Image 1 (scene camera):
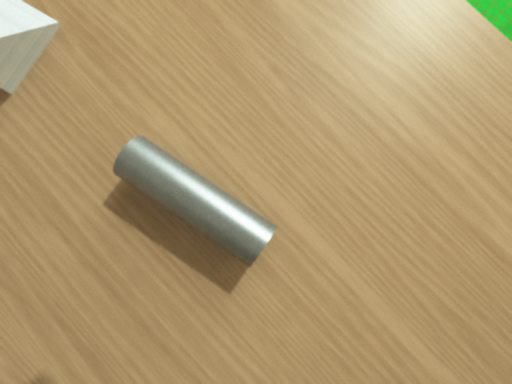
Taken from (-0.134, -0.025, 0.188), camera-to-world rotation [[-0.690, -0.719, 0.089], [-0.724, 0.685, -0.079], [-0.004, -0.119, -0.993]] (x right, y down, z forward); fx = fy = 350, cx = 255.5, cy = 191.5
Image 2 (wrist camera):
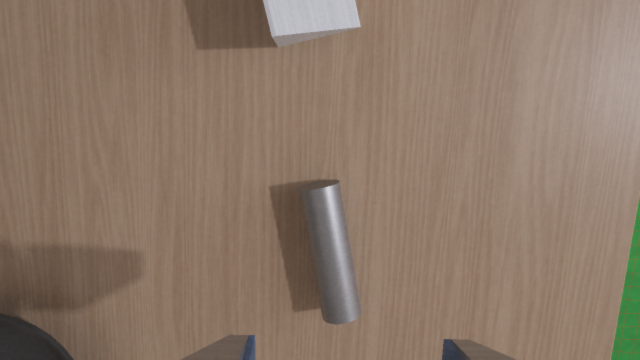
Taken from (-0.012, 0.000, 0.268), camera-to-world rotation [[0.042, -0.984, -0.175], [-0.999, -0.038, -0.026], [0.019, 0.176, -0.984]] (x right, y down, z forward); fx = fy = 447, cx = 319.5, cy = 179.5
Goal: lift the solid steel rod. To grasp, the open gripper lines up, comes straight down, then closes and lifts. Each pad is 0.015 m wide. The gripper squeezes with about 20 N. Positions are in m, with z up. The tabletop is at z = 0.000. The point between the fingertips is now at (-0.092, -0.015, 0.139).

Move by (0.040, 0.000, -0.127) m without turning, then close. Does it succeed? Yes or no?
No

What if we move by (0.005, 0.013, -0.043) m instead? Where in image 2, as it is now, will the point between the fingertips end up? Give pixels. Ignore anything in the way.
(308, 287)

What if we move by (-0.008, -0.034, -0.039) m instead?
(422, 323)

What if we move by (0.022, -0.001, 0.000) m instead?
(356, 293)

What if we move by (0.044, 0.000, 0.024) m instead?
(366, 250)
